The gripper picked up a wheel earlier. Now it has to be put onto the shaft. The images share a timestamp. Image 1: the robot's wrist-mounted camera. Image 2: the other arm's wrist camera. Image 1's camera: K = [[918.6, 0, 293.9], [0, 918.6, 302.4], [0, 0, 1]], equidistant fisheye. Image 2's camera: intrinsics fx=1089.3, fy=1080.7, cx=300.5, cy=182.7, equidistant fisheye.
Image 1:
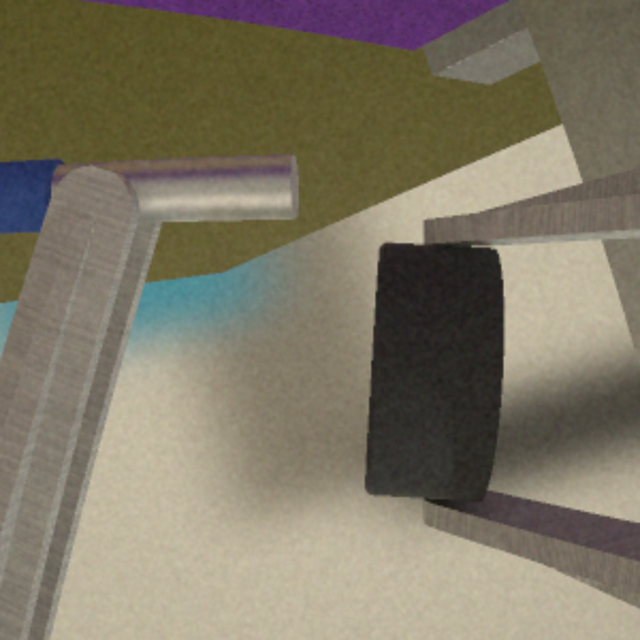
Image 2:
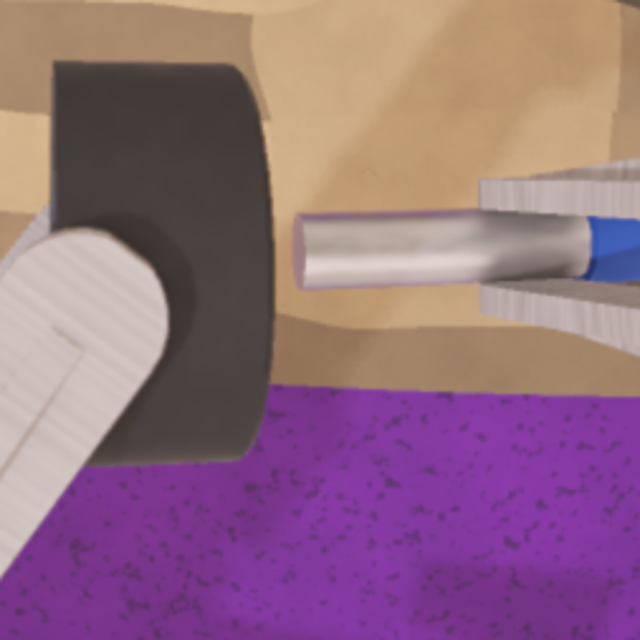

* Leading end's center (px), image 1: x=372, y=368
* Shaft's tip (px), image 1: x=294, y=186
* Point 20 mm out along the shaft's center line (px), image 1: x=427, y=184
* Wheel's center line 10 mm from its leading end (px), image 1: x=437, y=372
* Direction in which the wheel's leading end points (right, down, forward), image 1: [-0.99, -0.05, 0.10]
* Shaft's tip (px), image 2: x=298, y=251
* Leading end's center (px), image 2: x=233, y=262
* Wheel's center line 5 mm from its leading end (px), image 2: x=182, y=262
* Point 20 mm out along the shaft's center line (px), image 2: x=136, y=255
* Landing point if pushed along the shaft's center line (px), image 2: x=348, y=258
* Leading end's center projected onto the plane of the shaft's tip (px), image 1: x=299, y=368
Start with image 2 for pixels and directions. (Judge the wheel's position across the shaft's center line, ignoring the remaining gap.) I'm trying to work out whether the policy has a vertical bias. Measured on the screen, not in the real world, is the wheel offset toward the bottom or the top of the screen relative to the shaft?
Bottom
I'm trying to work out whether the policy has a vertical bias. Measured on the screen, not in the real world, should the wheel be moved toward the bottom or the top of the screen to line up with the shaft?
Top
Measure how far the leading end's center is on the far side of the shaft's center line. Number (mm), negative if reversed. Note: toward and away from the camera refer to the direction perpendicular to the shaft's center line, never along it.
-28.0
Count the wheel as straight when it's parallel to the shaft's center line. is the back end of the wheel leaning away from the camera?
no
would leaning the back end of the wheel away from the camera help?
yes
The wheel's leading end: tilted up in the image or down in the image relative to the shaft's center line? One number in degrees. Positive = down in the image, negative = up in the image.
1
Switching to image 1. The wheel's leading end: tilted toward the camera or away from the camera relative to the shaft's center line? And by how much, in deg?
Toward, 1°
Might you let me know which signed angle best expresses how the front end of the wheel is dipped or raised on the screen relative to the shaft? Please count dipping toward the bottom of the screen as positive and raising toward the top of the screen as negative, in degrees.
-4°
